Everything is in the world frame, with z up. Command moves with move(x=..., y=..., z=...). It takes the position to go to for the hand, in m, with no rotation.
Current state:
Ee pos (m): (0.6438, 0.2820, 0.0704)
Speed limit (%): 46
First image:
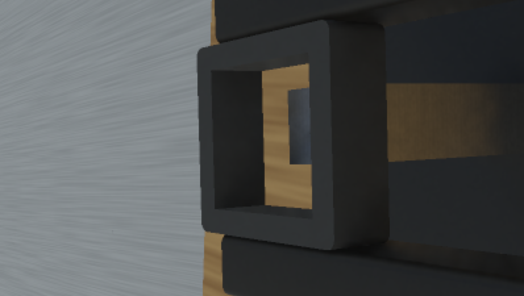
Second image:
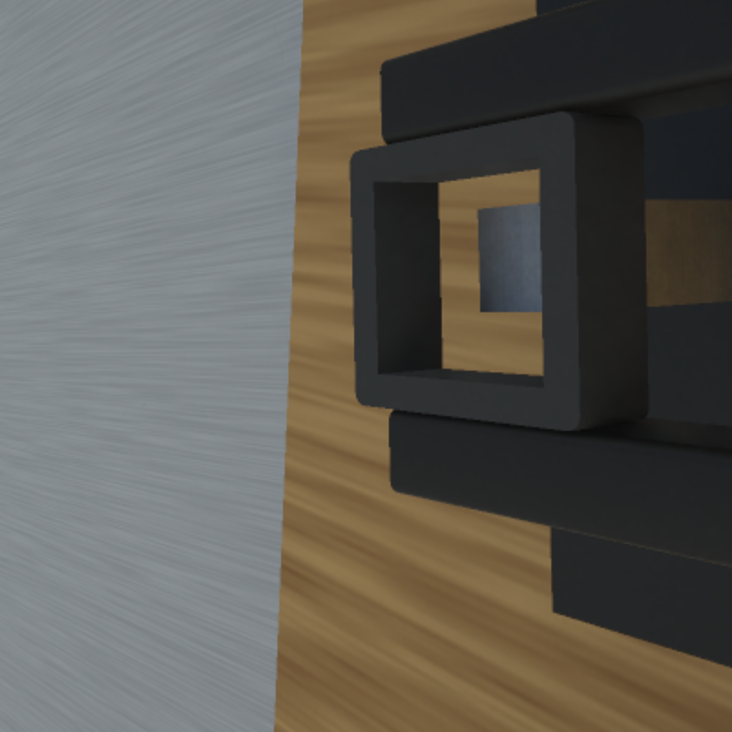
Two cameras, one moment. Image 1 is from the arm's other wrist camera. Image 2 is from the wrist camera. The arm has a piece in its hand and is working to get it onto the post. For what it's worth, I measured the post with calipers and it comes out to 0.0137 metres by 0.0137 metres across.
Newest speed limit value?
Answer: 46%
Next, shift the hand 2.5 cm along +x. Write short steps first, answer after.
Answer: Now at (0.6438, 0.2820, 0.0704)
Move by (0.0250, 0.0000, 0.0000)
x: 0.6438 + 0.0250 = 0.6688
y: 0.2820 + 0.0000 = 0.2820
z: 0.0704 + 0.0000 = 0.0704
Answer: move(x=0.6688, y=0.2820, z=0.0704)
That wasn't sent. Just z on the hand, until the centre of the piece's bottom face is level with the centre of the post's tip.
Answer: move(x=0.6438, y=0.2820, z=0.0683)
